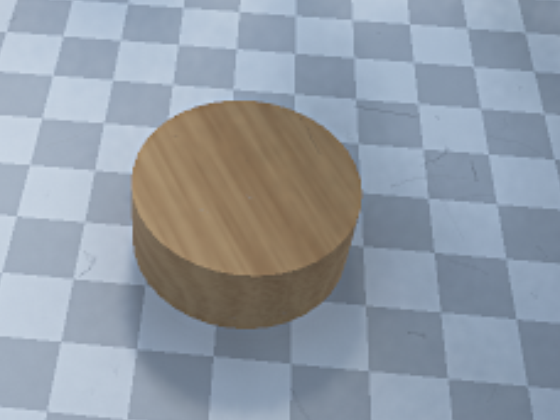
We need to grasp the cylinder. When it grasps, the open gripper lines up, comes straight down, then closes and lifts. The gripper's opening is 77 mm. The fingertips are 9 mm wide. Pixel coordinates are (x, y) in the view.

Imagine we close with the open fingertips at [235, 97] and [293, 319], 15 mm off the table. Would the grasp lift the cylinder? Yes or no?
Yes
